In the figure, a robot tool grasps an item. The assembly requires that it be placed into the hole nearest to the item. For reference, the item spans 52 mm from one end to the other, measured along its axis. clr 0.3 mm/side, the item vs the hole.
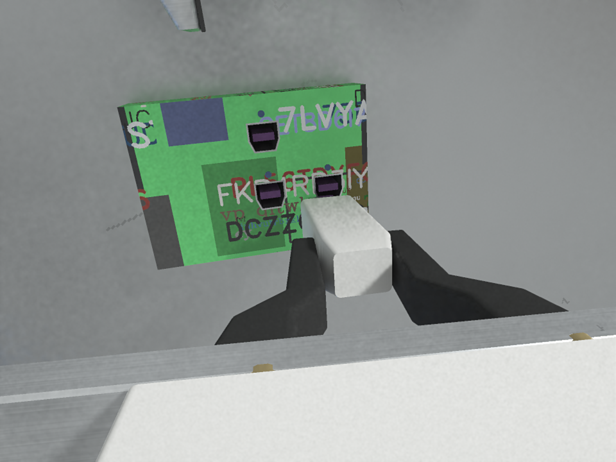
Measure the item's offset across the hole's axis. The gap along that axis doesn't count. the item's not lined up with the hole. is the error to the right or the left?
to the left
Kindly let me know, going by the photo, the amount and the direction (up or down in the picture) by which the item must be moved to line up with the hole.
Up, 5.0 mm
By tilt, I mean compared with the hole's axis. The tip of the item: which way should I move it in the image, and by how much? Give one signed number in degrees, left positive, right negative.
3°
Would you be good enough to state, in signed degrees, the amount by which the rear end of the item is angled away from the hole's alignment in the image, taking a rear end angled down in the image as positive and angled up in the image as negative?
-4°
